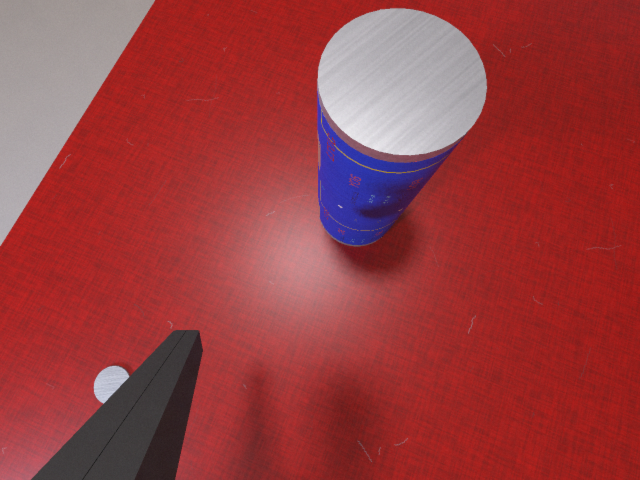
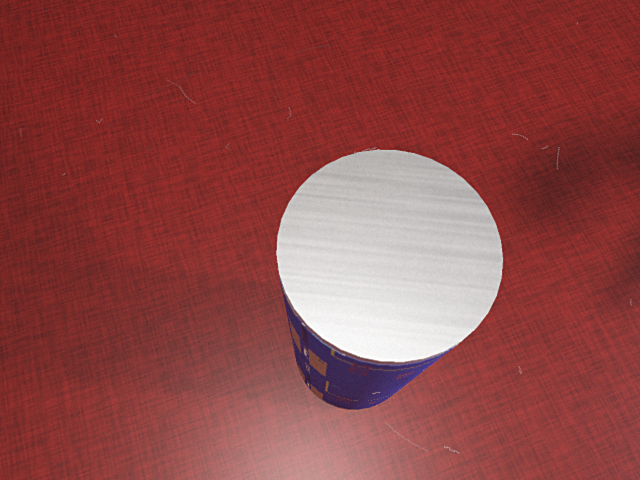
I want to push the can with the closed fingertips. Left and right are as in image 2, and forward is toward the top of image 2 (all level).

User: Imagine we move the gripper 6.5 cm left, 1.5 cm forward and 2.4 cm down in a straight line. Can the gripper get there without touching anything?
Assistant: Yes
